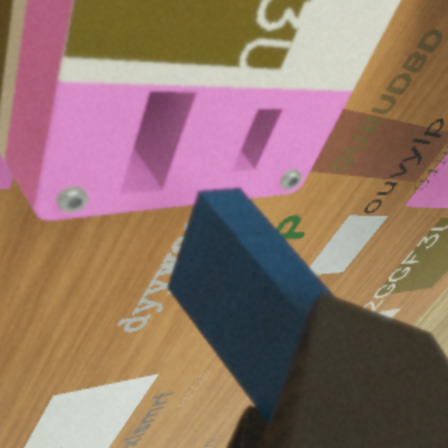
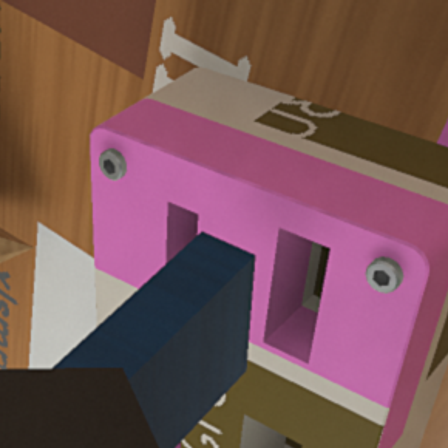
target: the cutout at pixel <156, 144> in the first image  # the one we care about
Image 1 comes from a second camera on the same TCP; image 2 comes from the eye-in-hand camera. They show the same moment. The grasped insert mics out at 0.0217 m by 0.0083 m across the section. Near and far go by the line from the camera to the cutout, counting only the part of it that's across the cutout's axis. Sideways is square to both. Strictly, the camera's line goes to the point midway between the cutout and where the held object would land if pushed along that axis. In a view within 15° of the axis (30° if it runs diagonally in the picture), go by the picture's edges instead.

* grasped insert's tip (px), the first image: (202, 239)
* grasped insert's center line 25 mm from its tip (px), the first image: (283, 340)
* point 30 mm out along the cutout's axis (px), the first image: (246, 275)
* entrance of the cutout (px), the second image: (294, 298)
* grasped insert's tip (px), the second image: (225, 304)
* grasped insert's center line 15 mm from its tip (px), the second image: (159, 370)
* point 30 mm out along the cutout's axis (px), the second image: (176, 408)
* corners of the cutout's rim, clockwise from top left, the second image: (278, 227), (330, 248), (308, 364), (262, 342)
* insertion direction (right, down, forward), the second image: [0.63, -0.56, 0.55]
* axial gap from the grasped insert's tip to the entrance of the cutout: 16 mm
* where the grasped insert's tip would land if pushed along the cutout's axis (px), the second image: (285, 252)
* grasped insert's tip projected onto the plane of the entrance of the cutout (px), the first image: (159, 176)
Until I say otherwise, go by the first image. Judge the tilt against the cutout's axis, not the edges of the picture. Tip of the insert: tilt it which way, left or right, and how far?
4° to the right
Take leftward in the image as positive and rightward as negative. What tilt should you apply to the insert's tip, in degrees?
-4°
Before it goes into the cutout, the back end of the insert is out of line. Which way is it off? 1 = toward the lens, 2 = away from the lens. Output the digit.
1
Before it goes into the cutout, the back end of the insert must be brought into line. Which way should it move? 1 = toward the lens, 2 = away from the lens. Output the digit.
2
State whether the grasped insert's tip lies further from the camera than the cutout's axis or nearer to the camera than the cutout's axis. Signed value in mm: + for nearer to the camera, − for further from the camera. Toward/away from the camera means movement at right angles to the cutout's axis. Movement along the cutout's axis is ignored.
-7
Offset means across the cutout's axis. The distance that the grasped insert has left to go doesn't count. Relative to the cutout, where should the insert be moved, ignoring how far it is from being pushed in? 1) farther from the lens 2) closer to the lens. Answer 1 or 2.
2
